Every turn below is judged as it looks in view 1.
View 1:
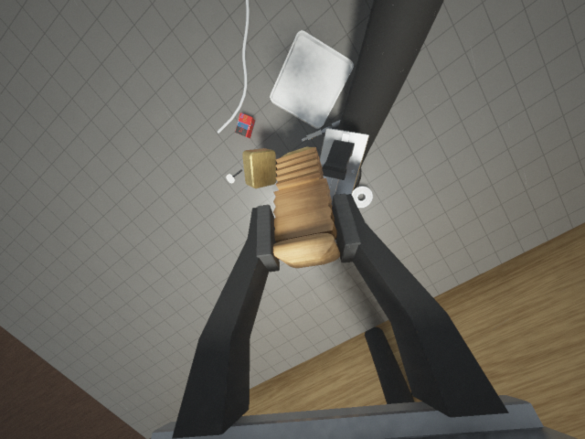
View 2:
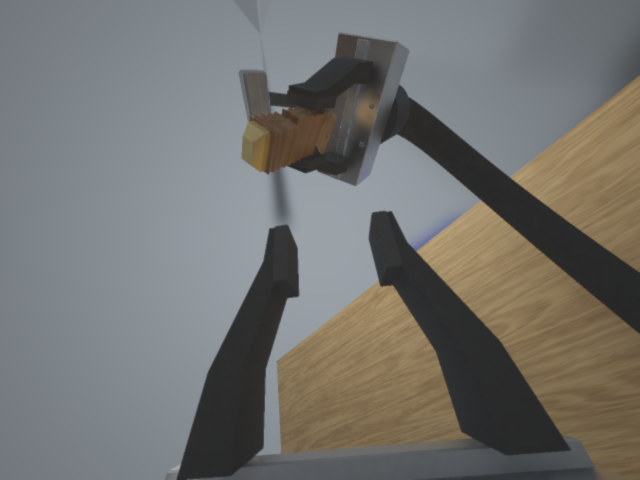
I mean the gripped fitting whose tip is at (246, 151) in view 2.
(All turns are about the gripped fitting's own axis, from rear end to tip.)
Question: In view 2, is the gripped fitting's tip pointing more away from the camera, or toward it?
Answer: Toward
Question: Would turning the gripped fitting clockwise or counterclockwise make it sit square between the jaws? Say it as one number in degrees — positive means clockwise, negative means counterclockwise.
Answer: 13.1
